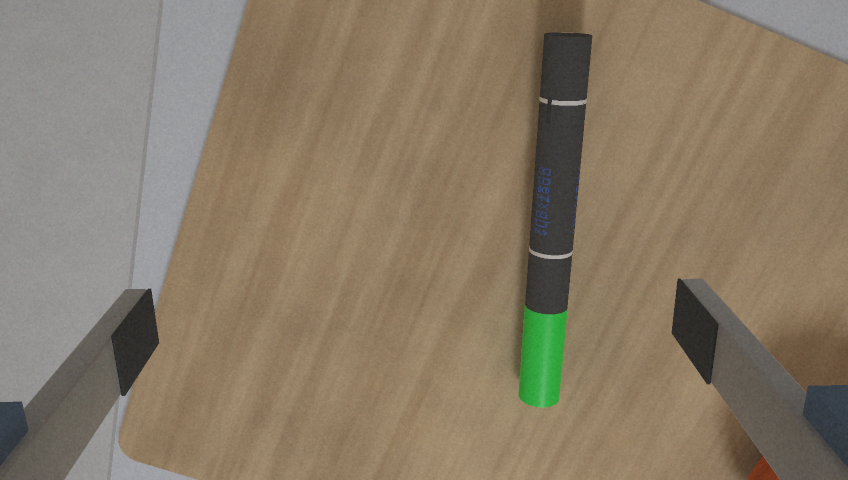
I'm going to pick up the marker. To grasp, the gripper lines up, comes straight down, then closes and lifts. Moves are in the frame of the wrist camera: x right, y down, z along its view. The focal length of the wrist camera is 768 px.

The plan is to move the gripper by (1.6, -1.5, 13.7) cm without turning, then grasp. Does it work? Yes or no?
Yes

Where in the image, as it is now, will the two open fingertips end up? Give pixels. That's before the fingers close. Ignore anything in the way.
(329, 238) and (596, 233)

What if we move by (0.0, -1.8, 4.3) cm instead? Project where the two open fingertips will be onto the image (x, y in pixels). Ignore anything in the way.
(217, 224) and (617, 217)

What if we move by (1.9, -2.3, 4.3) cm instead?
(294, 203) and (694, 196)

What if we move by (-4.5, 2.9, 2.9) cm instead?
(2, 429) and (435, 420)
